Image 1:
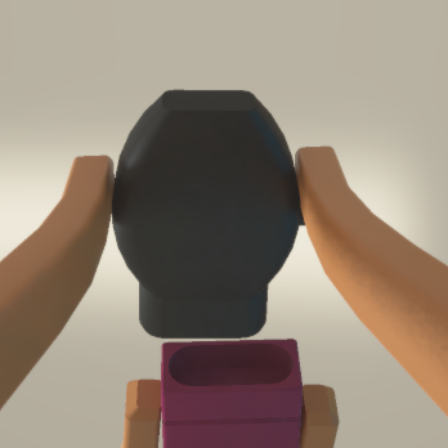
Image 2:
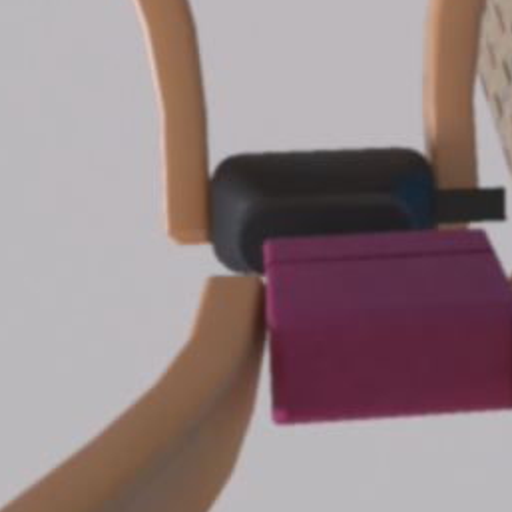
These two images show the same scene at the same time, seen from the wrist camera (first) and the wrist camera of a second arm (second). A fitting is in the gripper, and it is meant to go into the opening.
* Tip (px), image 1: (202, 322)
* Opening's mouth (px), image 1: (230, 364)
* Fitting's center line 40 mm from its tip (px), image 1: (208, 116)
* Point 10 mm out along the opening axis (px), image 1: (231, 325)
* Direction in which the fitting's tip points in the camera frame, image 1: [-0.03, 0.94, 0.35]
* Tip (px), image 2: (327, 241)
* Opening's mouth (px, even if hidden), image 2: (377, 281)
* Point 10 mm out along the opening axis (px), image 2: (369, 251)
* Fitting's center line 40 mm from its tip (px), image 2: (321, 191)
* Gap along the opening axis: 11.8 mm
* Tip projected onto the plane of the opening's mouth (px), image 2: (333, 276)
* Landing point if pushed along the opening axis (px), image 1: (203, 369)
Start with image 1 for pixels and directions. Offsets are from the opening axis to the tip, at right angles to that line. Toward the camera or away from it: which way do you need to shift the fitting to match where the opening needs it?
Away
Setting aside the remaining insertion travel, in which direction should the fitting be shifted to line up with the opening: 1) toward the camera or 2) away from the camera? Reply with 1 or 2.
2
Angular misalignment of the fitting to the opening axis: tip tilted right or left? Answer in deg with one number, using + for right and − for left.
-1.5
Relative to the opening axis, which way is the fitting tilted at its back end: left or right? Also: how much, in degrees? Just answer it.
Right, 1.5 deg
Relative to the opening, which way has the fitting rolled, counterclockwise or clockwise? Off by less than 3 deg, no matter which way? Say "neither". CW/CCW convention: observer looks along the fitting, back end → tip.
neither
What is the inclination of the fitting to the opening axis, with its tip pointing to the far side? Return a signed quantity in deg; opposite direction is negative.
-9.0
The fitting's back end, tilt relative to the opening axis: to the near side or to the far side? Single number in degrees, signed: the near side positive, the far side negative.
-9.0
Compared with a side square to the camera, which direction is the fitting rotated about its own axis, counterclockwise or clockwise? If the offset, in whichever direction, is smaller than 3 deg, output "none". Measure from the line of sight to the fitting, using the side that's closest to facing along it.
none
